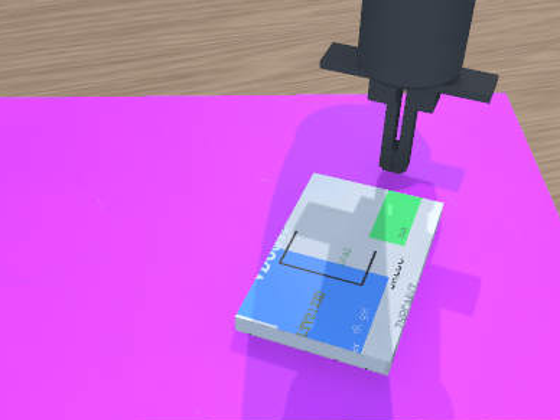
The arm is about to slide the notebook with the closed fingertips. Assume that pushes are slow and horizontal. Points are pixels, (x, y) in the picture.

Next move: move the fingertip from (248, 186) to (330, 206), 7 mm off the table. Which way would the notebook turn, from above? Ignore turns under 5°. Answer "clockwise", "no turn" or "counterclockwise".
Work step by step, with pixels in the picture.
In the picture, it goes mostly right.
The center of mass is at (346, 262).
The push's line passes above the center of mass.
Pushing right, above the center of mass, turns it clockwise.
Answer: clockwise
